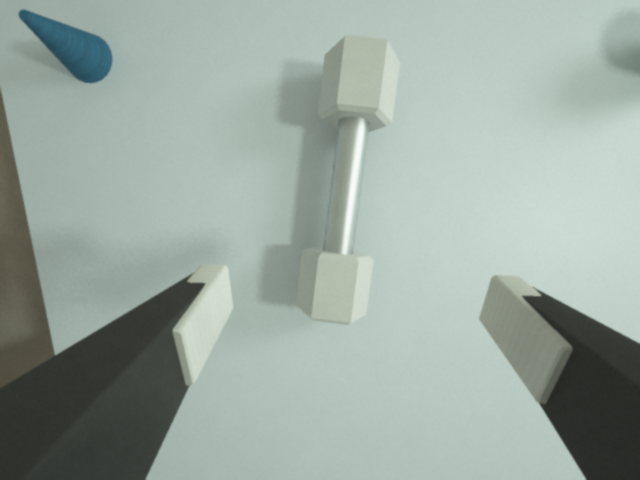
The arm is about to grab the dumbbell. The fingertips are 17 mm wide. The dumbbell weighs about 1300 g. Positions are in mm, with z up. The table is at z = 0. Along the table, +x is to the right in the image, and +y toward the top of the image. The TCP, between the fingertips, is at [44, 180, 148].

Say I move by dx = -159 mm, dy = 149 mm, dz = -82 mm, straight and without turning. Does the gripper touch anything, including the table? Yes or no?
No

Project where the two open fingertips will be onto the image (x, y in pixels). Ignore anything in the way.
[23, 23] and [163, 24]

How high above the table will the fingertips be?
66 mm
